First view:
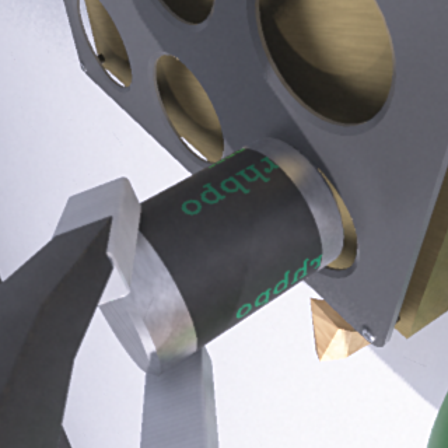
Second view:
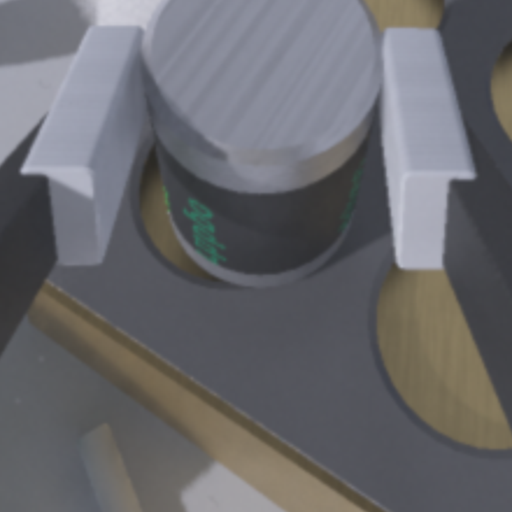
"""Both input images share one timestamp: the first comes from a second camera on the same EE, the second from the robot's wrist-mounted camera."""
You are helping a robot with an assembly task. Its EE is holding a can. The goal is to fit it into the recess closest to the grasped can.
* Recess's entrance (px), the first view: x=299, y=210
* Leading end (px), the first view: x=296, y=198
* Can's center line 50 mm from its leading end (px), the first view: x=162, y=278
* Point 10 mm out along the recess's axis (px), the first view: x=275, y=226
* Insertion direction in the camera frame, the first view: [0.82, -0.48, 0.32]
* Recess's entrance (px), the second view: x=235, y=180
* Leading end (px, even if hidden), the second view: x=262, y=193
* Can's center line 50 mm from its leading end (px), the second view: x=262, y=90
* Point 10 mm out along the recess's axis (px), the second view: x=233, y=162
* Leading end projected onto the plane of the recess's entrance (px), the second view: x=262, y=196
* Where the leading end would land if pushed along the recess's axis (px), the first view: x=300, y=195

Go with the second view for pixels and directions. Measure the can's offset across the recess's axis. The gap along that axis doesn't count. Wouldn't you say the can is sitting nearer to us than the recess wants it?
Yes

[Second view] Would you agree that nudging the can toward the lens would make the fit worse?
Yes

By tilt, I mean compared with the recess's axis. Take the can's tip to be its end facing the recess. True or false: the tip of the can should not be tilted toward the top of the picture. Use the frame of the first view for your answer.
False

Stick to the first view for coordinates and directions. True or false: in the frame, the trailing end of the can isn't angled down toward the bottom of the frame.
True
